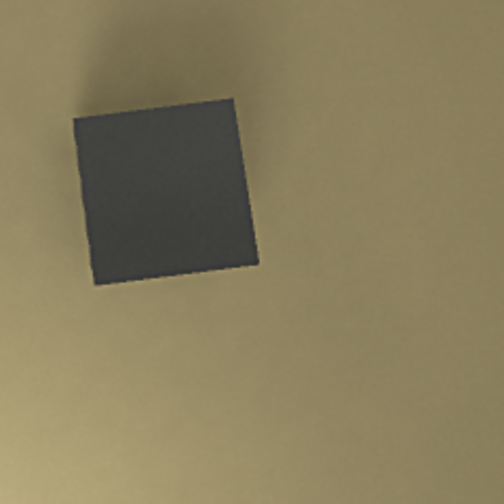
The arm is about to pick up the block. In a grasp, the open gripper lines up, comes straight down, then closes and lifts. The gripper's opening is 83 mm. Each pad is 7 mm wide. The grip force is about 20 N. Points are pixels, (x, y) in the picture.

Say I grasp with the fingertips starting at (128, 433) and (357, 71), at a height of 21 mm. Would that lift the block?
No.
